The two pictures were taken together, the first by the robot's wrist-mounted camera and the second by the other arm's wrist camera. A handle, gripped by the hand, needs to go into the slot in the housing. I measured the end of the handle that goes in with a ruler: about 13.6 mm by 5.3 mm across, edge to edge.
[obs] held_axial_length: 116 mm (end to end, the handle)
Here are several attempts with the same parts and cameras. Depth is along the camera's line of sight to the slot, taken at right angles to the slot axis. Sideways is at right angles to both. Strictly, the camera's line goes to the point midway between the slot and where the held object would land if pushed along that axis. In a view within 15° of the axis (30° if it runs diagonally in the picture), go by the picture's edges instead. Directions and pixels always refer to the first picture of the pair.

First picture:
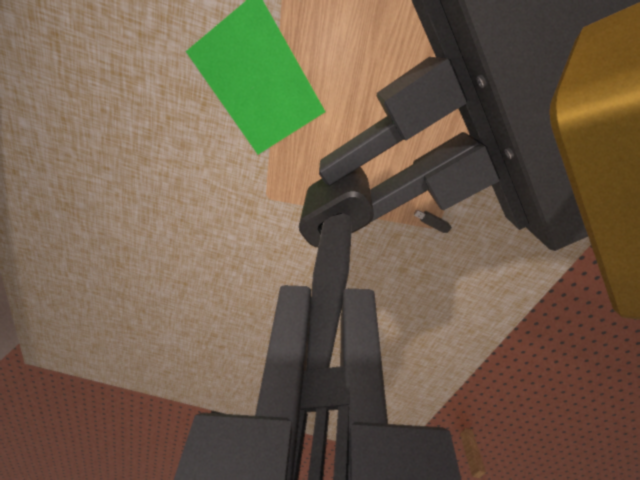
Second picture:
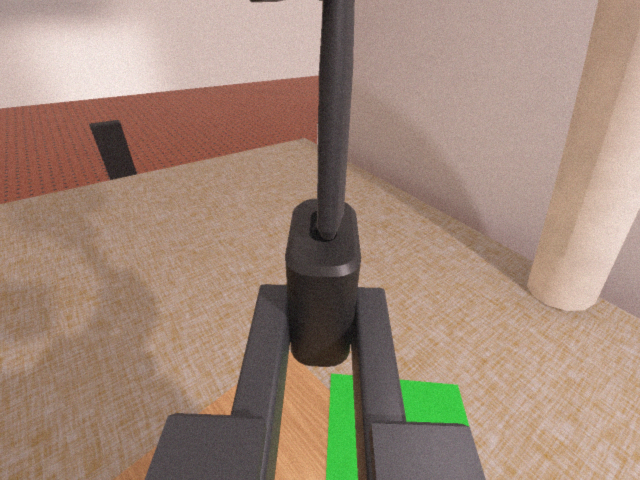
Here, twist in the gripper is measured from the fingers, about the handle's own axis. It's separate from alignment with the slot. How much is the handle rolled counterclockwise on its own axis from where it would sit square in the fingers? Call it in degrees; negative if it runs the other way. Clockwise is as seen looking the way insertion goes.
22
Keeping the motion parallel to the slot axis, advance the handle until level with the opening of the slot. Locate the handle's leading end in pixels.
(338, 217)
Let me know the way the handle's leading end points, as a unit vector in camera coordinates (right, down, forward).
[0.11, -0.56, 0.82]

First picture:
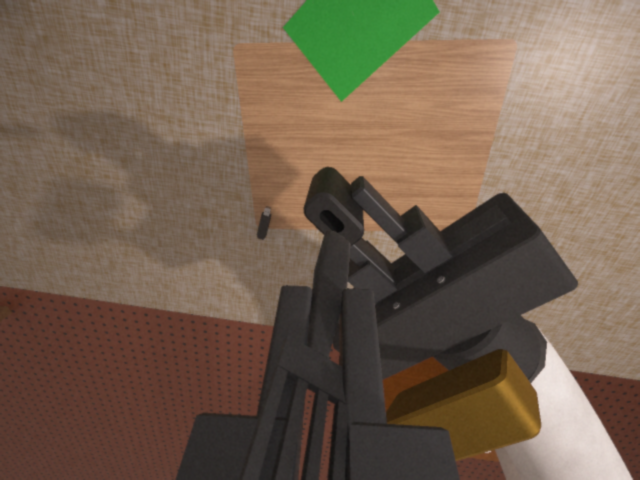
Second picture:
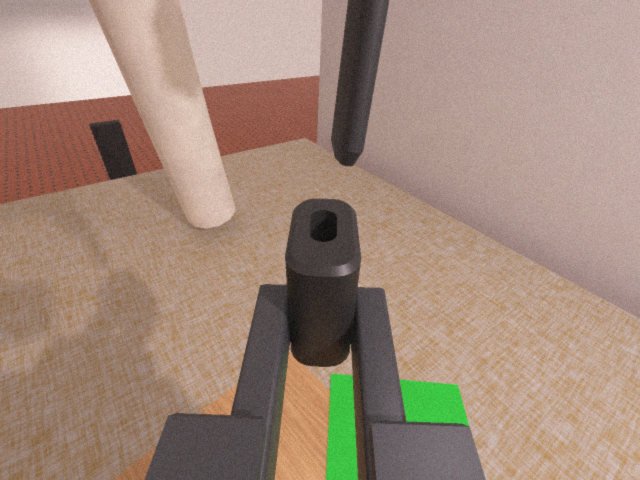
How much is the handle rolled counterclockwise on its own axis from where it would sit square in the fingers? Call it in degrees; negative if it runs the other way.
-31
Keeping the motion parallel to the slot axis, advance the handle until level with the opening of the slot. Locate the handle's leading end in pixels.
(339, 217)
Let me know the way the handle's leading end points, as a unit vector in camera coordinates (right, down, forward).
[0.12, -0.39, 0.91]

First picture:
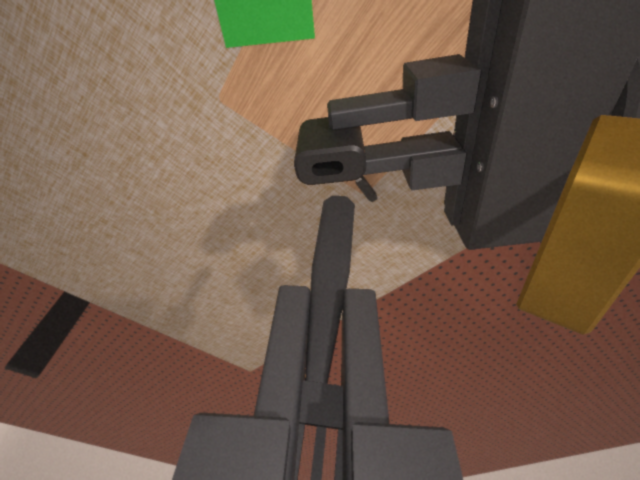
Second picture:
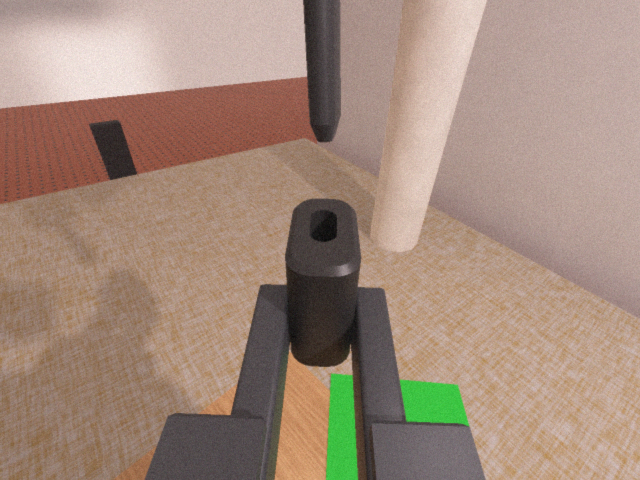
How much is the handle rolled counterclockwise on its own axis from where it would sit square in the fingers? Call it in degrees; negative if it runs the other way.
0
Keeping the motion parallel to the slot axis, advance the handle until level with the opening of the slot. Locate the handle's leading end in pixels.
(338, 167)
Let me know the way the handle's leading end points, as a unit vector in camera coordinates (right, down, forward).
[0.12, -0.72, 0.68]

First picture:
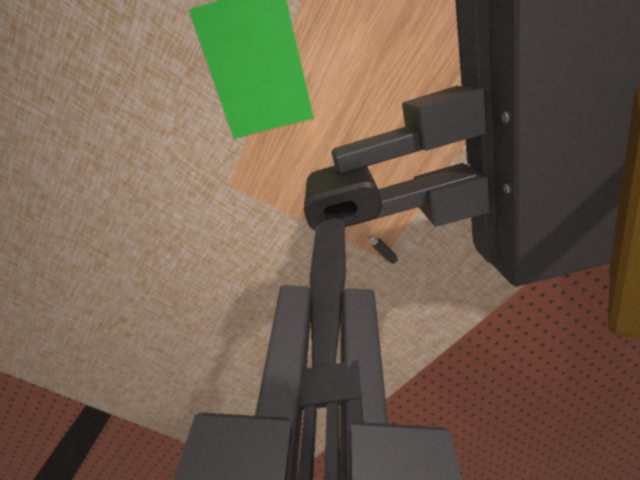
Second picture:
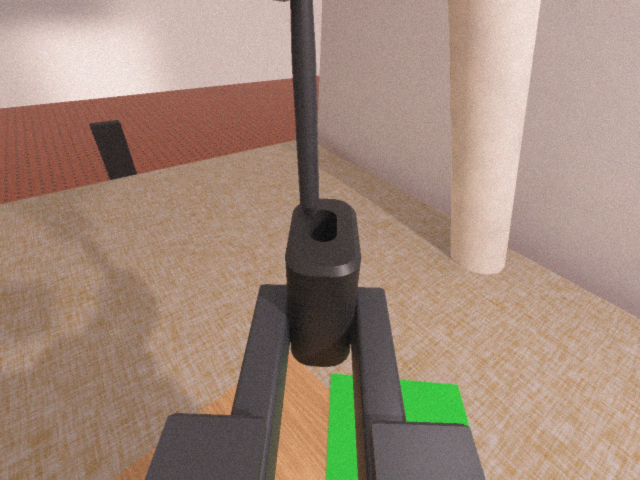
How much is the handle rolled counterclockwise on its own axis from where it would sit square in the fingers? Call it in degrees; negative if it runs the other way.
19
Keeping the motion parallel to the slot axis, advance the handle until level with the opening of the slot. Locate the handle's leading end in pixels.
(330, 221)
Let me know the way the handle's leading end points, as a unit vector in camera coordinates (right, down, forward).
[0.05, -0.52, 0.85]

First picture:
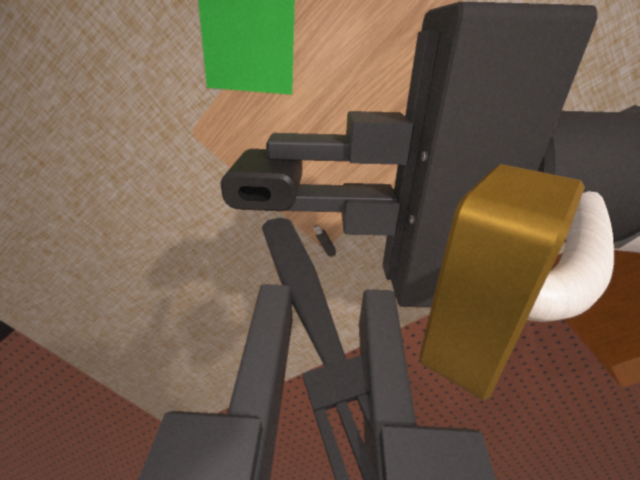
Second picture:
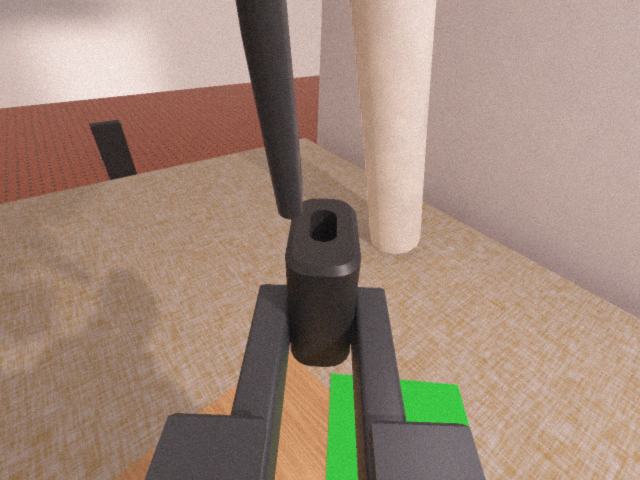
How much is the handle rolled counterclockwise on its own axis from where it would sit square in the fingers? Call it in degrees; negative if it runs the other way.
3
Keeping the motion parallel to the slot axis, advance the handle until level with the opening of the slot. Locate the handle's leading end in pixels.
(279, 208)
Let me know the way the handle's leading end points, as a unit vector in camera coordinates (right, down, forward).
[-0.31, -0.52, 0.79]
